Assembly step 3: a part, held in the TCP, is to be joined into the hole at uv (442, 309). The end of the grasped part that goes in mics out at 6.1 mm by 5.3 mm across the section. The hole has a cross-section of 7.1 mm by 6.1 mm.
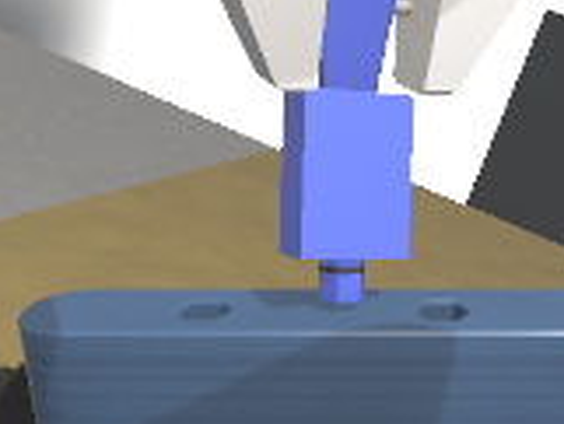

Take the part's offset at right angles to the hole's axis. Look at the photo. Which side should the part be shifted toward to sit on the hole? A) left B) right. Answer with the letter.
B
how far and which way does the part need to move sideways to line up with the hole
12.8 mm right
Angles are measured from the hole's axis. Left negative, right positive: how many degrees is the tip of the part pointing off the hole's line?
-2°
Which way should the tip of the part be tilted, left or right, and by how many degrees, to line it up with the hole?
Right, 2 degrees
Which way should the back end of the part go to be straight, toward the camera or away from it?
Toward the camera, by 14°.
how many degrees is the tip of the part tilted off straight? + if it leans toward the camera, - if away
+14°
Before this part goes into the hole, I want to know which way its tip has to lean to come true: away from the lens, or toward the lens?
Away from the lens
